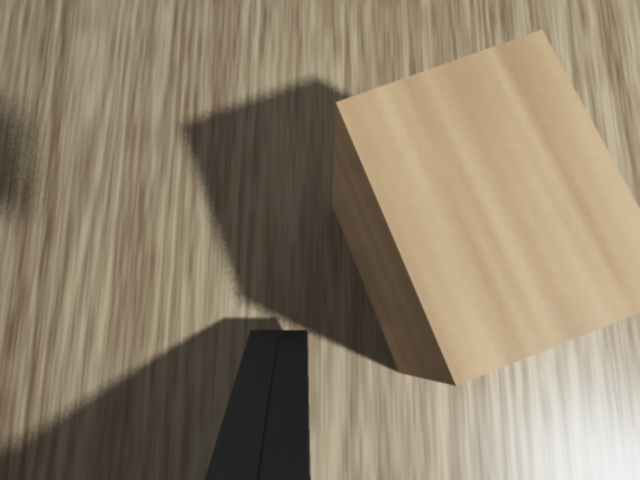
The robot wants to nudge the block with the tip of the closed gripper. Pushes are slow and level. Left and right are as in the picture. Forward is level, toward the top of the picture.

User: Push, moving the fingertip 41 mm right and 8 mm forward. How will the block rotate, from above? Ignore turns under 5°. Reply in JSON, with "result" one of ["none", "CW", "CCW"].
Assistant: {"result": "CCW"}
